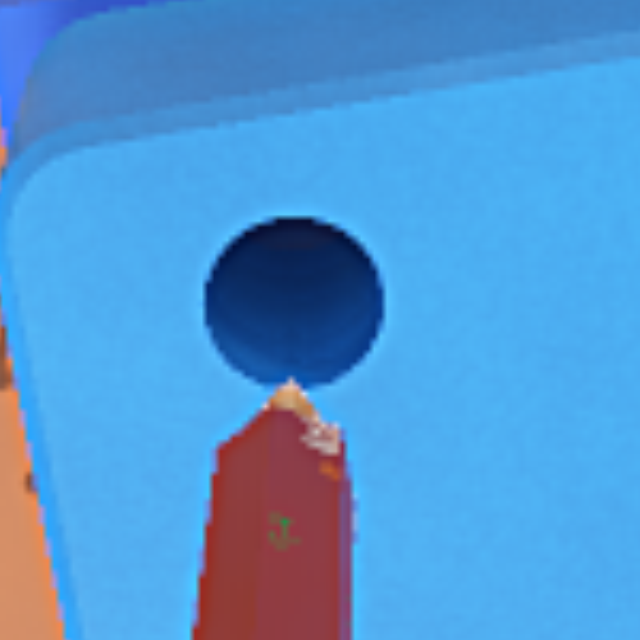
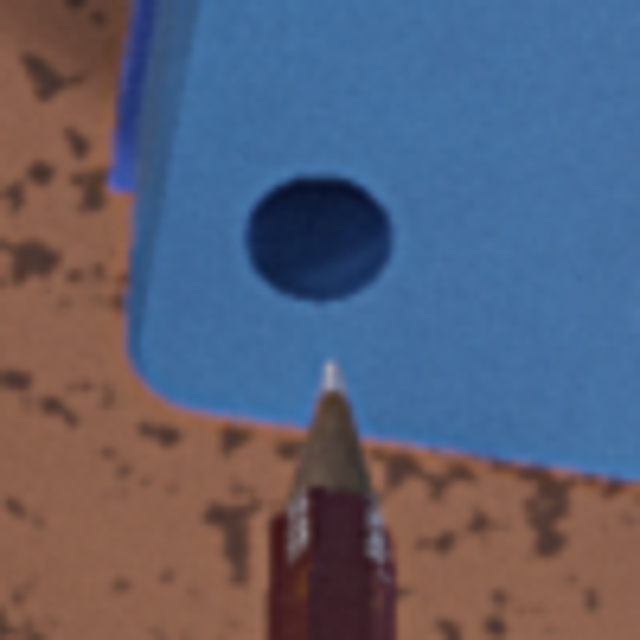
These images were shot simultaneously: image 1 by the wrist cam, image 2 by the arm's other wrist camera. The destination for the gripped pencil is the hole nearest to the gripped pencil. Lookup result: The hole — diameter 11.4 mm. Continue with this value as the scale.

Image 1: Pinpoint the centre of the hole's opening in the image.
(294, 303)
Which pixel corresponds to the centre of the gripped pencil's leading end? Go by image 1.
(290, 387)
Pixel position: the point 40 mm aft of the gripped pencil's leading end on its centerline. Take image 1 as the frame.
(276, 605)
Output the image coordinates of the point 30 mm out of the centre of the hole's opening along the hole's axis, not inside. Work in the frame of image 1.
(295, 455)
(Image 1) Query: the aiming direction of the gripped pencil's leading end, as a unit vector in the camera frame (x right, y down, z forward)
[0.03, -0.22, 0.97]
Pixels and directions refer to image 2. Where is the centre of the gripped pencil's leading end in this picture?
(333, 366)
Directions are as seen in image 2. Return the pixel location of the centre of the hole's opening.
(319, 239)
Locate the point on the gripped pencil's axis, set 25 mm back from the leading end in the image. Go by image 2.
(331, 617)
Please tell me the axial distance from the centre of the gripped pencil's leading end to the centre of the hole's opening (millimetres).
15.4 mm
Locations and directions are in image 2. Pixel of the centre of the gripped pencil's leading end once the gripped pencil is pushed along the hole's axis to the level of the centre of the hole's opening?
(326, 244)
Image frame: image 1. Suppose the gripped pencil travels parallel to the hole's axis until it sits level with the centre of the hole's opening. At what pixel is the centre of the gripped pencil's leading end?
(289, 314)
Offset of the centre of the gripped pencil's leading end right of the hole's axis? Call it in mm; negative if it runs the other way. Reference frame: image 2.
0.5
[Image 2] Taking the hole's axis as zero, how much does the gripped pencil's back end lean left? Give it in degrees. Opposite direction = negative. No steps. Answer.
2.3
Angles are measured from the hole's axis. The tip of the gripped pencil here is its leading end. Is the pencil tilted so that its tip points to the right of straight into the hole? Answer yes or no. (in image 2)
yes
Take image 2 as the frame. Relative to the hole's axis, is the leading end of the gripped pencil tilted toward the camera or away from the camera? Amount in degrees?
Toward, 0.3°
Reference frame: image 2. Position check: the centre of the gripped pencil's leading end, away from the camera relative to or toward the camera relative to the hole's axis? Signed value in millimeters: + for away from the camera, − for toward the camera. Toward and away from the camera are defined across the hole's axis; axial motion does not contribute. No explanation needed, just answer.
0.5
